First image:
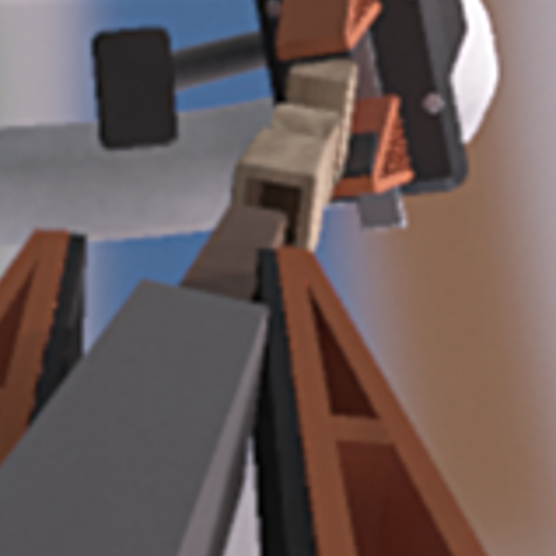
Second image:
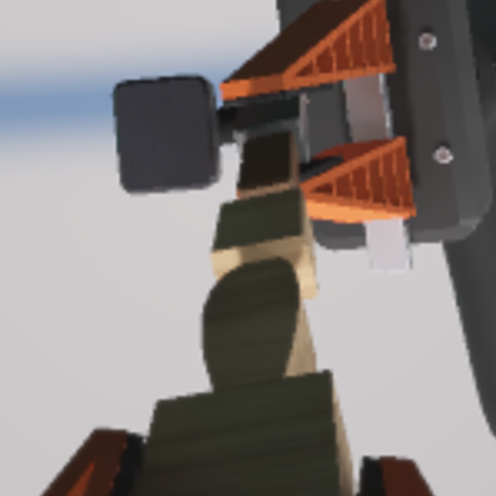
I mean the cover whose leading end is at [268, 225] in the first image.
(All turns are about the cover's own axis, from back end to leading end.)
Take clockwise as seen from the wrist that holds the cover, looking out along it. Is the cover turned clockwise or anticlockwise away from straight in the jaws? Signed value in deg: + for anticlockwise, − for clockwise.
18
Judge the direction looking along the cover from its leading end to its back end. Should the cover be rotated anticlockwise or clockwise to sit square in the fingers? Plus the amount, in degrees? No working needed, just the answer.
anticlockwise, 18°
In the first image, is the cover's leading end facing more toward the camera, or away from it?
toward
